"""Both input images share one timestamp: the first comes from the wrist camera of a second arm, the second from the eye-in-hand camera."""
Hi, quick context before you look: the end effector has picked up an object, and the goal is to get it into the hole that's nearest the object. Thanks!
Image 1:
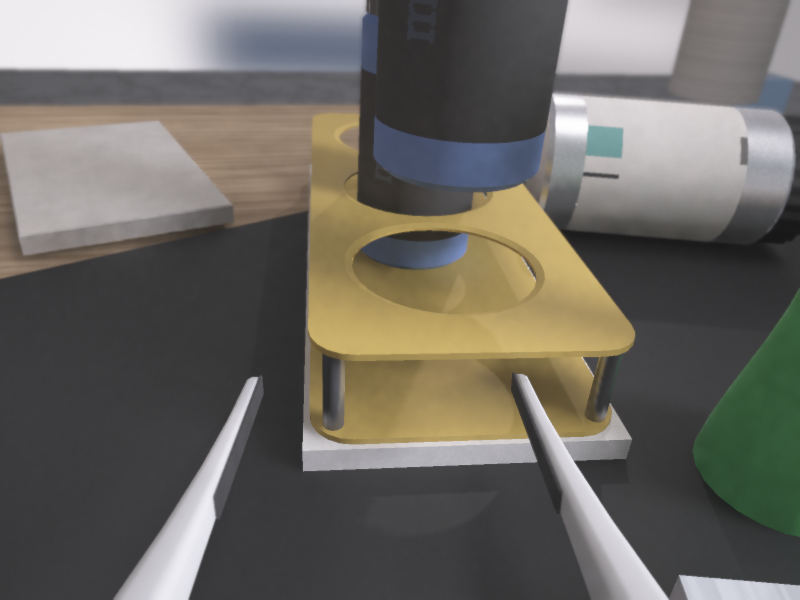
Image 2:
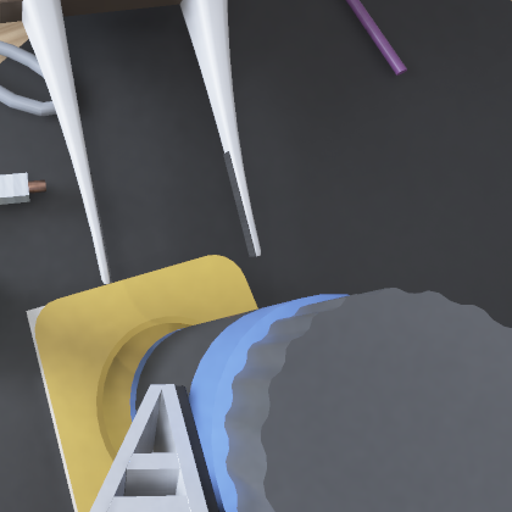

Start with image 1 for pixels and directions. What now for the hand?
It's lined up and straight, so push it straight in.
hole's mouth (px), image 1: (444, 263)
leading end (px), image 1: (454, 165)
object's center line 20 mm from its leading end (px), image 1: (463, 80)
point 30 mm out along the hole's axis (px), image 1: (455, 152)
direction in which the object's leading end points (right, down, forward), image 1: [-0.06, 0.86, 0.51]
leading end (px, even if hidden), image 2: (204, 406)
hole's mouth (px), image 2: (181, 405)
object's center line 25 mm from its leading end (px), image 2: (235, 416)
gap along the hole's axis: 27.3 mm
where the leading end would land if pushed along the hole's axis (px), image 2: (179, 399)
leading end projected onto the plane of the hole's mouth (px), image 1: (444, 265)

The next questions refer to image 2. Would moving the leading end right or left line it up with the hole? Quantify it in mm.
0.2 mm right

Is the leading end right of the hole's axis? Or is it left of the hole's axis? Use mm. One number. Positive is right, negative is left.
-0.2
